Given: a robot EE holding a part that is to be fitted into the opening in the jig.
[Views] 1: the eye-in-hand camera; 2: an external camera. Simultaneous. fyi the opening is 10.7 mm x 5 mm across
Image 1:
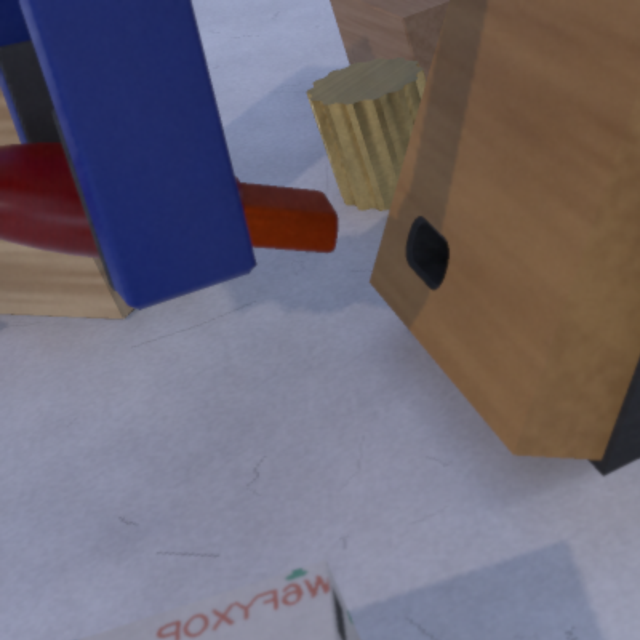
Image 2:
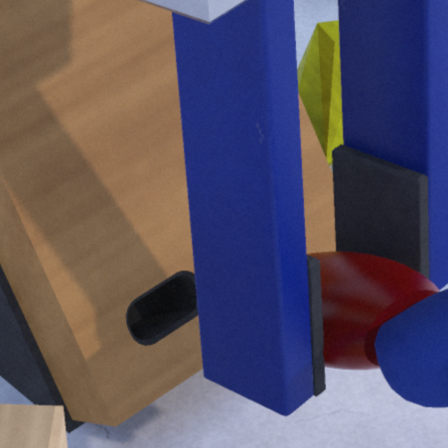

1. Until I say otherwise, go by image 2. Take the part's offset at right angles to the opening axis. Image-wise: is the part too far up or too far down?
Too far up
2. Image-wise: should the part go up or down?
Down
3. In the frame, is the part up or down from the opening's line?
It's up from the line in the frame.
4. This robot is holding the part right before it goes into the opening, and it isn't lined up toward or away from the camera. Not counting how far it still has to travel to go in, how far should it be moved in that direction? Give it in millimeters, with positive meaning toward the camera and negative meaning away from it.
+2 mm
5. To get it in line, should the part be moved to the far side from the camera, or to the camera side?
To the camera side, 2 mm.
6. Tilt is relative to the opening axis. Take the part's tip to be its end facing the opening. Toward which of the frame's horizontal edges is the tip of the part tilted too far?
Toward the top edge
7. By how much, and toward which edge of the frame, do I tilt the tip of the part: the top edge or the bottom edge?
9° toward the bottom edge
